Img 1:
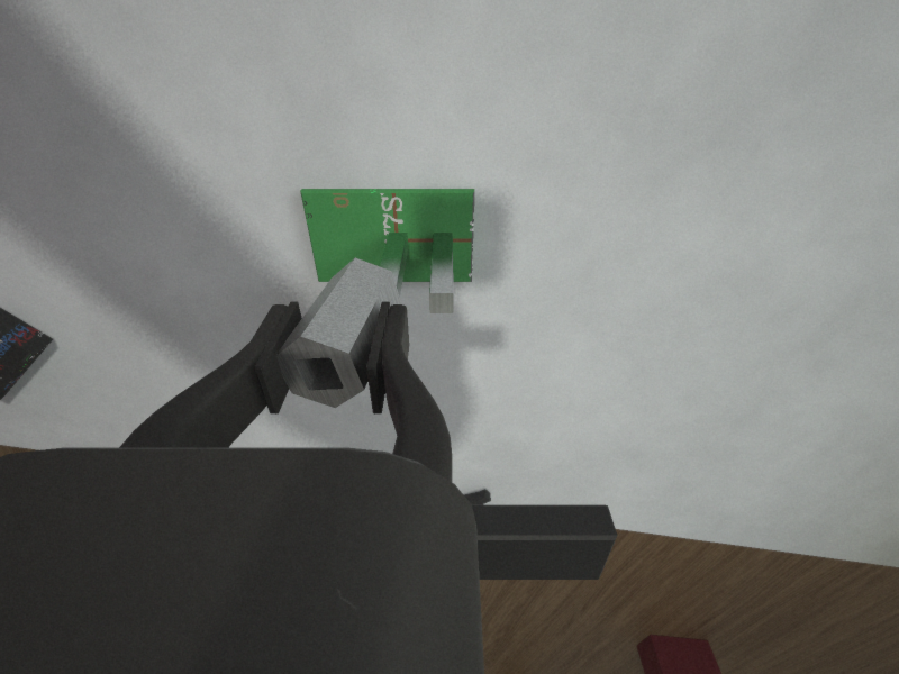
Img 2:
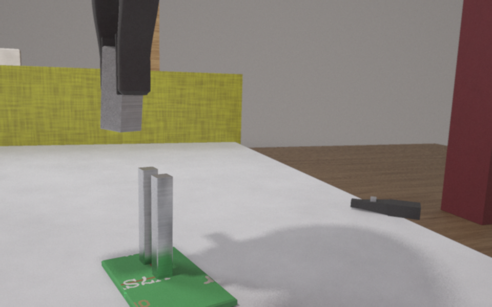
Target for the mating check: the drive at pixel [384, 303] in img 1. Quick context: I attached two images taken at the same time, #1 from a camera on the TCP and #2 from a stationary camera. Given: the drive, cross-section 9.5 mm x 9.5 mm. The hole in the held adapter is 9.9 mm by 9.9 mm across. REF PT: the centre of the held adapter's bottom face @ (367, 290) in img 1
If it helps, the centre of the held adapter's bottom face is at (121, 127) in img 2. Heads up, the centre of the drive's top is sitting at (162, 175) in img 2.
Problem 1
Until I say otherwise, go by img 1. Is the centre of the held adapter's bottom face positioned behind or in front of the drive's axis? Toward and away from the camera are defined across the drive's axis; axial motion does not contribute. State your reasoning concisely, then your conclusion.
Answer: Img 1: leading end at (367, 290), drive at (384, 303)
Img 2: leading end at (121, 127), drive at (162, 175)
Let g be the gap along the axis, d the offset away from img 1's camera, and s the offset to the right in img 1
s ≈ -6.9 mm
In img 1 it looks -2.7 mm out along the axis: 0.54 g + 0.84 d + 0.03 s = -2.7
In img 2 it looks 25.5 mm out along the axis: 0.98 g + 0.01 d + 0.22 s = 25.5
Solving: g = 27.8 mm, d = -20.8 mm
Answer: In front

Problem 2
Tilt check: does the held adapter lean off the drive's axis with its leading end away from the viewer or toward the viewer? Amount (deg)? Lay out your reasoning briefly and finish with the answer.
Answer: If it were straight, the held adapter would be seen about 32° from end-on
It's seen about 36° from end-on
Its back end leans 36 - 32 = 4° away from the viewer, so its leading end points toward the viewer
Answer: 4° toward

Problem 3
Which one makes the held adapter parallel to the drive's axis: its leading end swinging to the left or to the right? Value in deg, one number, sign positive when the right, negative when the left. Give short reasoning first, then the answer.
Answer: Leading end at (367, 290)
30 mm back along its center line: (333, 349)
If it were straight, that would be at (349, 349)
The difference has a component of 15.9 px to the left
At about 3.97 px/mm, that's 15.9 / 3.97 = 4.0 mm
Its back end leans asin(4.0 / 30) = 8° that way, so its leading end points to the right
Answer: -8

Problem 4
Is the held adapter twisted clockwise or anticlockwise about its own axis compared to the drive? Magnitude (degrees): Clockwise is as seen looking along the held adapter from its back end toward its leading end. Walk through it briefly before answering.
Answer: Across its leading end, its midline runs from (338, 293) to (397, 287)
Matched to the drive, that would run from (336, 288) to (398, 292)
So it's rolled about 11° anticlockwise
Answer: 11° anticlockwise
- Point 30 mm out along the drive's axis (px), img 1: (373, 350)
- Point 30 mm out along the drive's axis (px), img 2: (161, 122)
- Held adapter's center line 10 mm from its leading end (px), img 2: (122, 108)
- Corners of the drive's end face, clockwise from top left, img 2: (150, 174), (166, 173), (173, 176), (157, 178)
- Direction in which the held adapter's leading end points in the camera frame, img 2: [-0.12, 0.95, 0.27]
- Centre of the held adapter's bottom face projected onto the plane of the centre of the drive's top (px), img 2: (122, 179)
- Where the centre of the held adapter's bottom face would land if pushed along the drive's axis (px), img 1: (378, 251)

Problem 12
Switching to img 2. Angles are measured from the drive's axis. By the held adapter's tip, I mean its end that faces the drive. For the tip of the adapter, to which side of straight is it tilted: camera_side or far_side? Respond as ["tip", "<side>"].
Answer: ["tip", "far_side"]

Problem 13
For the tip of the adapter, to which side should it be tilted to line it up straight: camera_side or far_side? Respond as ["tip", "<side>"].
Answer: ["tip", "camera_side"]
